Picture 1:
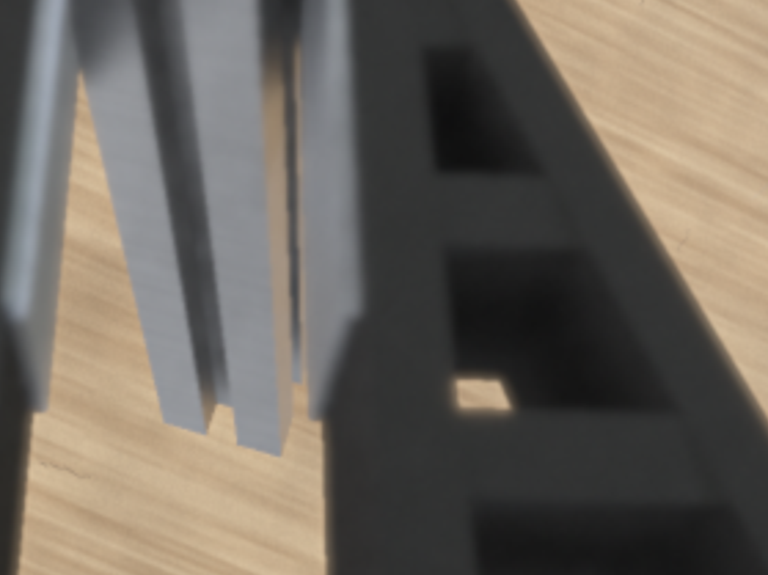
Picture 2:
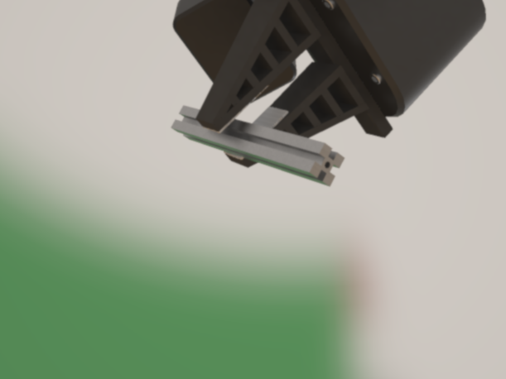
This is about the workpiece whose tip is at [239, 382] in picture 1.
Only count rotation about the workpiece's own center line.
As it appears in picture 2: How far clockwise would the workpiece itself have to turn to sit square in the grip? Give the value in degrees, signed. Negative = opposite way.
17
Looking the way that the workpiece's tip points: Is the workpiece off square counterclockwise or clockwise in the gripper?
clockwise
